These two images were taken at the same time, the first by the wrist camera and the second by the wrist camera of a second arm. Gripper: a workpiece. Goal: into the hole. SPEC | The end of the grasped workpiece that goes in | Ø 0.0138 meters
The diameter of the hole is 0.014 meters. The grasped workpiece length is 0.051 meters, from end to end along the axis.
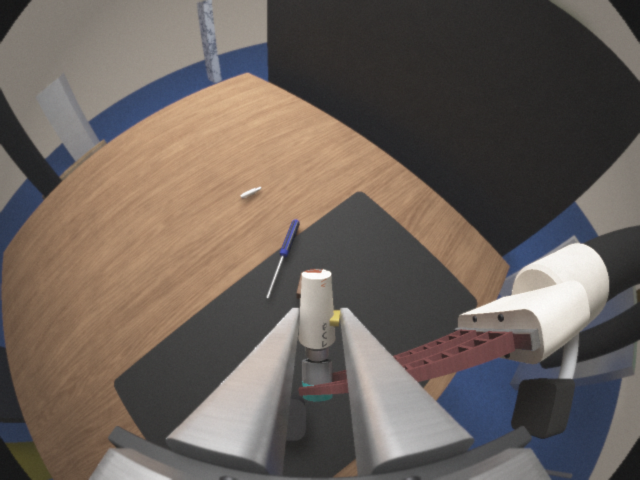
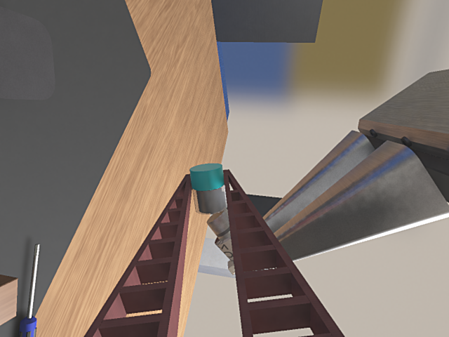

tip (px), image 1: (317, 354)
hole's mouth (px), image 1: (317, 360)
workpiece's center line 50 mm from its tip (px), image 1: (316, 276)
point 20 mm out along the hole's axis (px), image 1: (316, 328)
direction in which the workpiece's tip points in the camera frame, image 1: [0.00, 0.98, 0.20]
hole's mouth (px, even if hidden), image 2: (211, 208)
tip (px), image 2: (215, 215)
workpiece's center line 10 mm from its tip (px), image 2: (226, 228)
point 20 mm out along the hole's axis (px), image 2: (215, 240)
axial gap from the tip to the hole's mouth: 4.1 mm
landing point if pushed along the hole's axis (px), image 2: (215, 208)
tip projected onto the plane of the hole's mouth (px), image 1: (317, 360)
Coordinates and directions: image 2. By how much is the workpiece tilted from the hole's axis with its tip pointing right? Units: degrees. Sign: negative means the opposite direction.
-30
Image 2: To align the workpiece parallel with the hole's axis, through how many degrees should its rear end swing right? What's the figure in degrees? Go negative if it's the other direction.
-30
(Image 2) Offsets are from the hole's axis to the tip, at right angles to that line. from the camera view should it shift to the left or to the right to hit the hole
to the left
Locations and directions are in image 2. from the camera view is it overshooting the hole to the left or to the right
to the right
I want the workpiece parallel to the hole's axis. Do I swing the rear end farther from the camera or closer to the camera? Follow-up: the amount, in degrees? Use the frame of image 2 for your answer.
farther, 7 deg
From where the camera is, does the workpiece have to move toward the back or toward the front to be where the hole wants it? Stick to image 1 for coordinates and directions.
back
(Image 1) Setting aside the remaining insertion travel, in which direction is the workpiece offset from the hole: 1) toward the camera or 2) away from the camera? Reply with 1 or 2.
1
